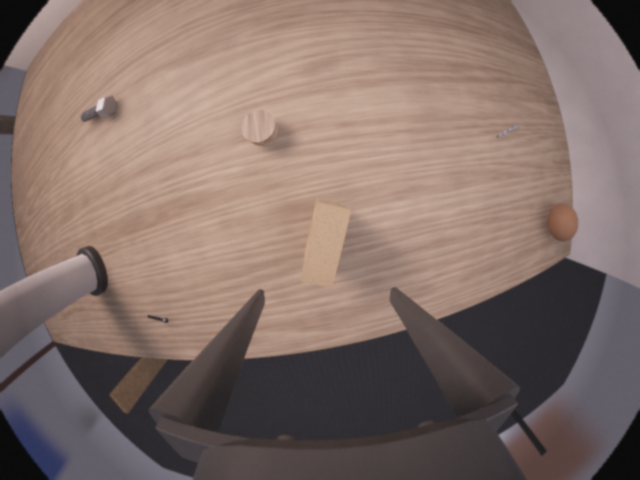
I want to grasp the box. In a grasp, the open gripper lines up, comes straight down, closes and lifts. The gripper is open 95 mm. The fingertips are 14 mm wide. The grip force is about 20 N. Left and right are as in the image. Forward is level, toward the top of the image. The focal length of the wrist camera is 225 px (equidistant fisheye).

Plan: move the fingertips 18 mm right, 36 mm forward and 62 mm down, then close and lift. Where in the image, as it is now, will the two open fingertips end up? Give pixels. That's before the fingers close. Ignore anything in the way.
(293, 233) and (389, 233)

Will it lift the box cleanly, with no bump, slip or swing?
Yes
